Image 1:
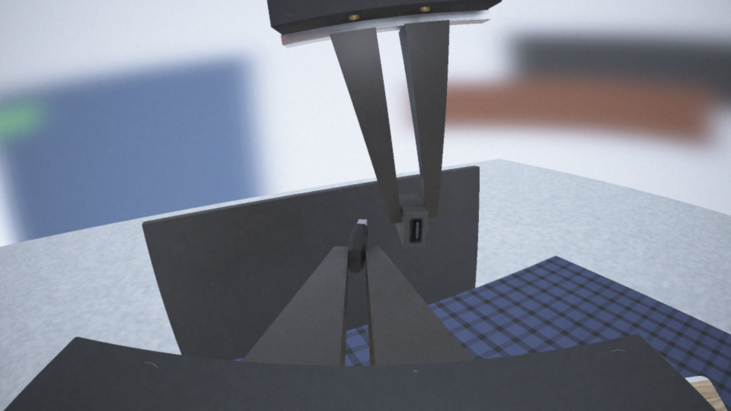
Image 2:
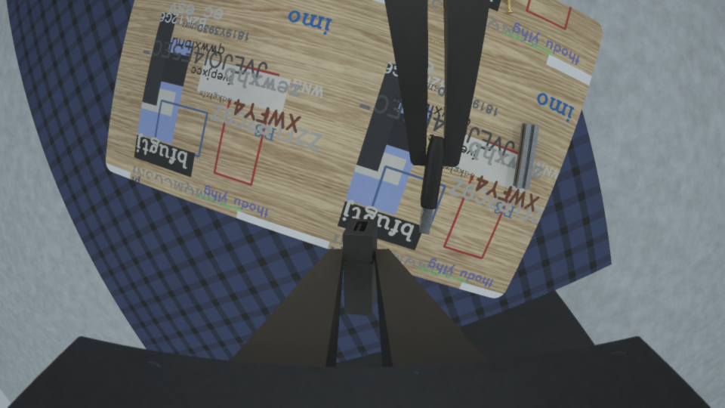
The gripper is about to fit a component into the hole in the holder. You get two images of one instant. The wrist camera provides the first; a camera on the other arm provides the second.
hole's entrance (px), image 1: [416, 230]
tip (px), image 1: [362, 229]
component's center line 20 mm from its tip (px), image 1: [359, 243]
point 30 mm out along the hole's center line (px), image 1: [425, 251]
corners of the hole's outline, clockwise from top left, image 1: [411, 219], [421, 219], [420, 241], [410, 241]
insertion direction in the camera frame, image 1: [-0.02, -0.27, 0.96]
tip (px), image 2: [424, 228]
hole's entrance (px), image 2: [360, 226]
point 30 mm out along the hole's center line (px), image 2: [360, 162]
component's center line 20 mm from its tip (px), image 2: [430, 186]
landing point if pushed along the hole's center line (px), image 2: [424, 229]
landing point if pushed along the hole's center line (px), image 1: [362, 229]
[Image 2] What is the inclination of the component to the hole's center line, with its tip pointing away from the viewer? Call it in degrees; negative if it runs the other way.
0
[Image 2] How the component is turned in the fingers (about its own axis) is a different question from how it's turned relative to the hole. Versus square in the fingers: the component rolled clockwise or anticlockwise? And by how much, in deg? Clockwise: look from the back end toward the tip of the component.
0 degrees
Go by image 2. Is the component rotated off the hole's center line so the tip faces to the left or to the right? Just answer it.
left
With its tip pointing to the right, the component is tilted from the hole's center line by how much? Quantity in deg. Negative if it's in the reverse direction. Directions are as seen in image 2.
-6
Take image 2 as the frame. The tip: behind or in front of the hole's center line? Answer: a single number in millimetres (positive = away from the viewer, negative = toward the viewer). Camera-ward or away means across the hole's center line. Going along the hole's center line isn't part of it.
-2.7
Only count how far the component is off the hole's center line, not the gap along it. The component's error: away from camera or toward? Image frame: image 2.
Toward the camera.
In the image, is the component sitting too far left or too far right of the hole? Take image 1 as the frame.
Left
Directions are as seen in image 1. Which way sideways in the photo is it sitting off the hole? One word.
left
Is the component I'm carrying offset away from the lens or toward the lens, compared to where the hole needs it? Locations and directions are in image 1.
It's offset toward the lens.
